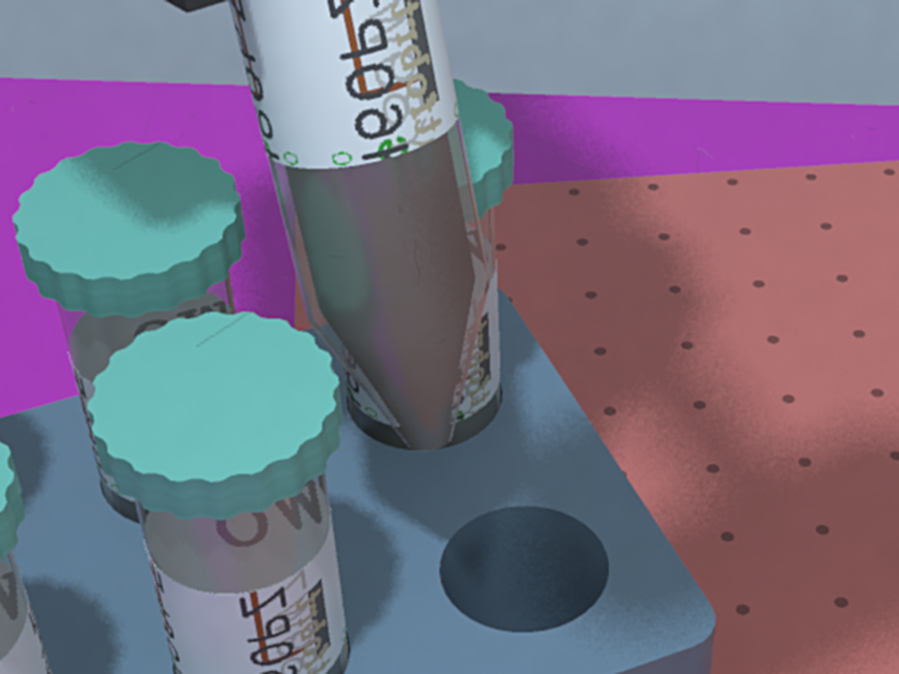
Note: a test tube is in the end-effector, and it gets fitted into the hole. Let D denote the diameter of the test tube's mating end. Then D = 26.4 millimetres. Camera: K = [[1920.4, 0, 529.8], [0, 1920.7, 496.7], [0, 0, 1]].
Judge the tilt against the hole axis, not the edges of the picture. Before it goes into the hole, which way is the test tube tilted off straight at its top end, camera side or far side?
Far side
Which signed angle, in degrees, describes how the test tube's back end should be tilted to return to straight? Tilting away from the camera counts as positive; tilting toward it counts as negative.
-15°
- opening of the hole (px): (524, 567)
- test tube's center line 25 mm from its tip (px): (396, 287)
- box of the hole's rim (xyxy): [439, 505, 609, 632]
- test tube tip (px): (429, 440)
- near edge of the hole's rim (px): (528, 632)
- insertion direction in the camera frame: [0.01, 0.69, 0.72]
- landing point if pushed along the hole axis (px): (439, 572)
